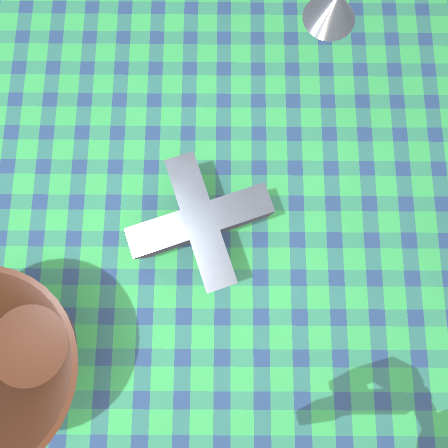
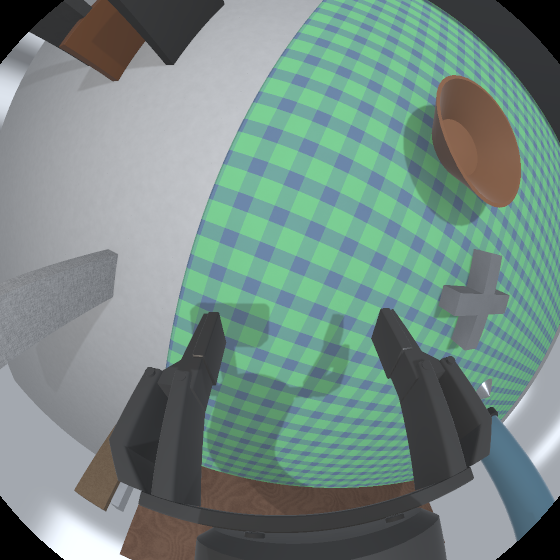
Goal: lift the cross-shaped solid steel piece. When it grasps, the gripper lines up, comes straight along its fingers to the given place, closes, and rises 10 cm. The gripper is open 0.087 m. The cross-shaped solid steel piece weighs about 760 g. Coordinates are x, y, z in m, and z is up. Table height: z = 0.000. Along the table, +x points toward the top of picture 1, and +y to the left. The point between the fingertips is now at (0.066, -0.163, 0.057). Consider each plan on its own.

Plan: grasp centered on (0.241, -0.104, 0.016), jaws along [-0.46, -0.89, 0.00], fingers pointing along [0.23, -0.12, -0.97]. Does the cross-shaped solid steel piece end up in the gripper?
Yes.

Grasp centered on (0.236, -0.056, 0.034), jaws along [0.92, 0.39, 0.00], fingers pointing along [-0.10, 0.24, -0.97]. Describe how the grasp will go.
The fingers miss it, and close on air.

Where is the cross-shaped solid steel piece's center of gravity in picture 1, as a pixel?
(201, 222)

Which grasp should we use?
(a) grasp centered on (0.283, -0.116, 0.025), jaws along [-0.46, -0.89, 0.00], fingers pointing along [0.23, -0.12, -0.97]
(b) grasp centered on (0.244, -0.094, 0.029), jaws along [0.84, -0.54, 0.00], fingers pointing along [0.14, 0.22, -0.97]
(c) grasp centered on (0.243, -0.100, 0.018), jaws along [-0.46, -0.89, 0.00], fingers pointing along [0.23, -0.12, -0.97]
(c)

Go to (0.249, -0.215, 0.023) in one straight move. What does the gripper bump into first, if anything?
Nothing
